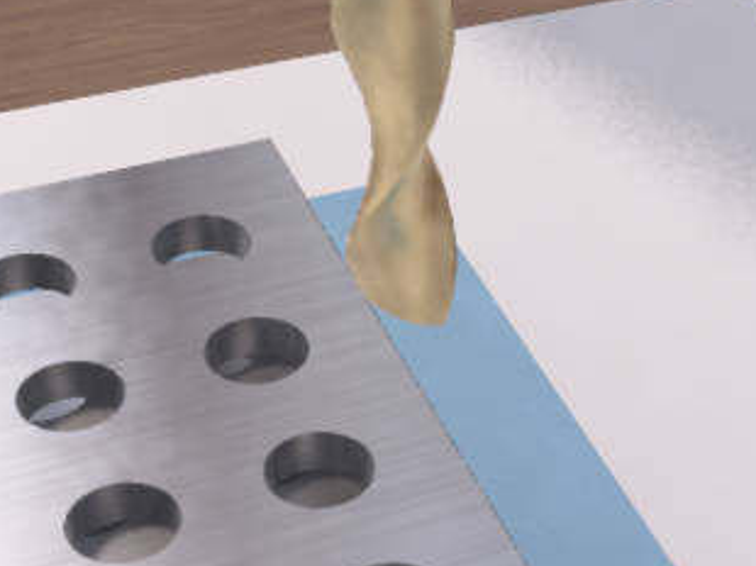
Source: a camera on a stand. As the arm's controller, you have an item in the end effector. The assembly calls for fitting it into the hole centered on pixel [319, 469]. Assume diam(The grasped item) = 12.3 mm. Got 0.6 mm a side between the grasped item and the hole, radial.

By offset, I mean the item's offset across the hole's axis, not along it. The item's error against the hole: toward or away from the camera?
Toward
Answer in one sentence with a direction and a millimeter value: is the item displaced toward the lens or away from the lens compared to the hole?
It is displaced 2.2 mm toward the lens.
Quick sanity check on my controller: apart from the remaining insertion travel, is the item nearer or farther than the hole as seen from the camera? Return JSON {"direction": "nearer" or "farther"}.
{"direction": "nearer"}
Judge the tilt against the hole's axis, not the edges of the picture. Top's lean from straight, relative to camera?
4° toward the camera.
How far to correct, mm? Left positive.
10.2 mm
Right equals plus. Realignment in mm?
-10.2 mm
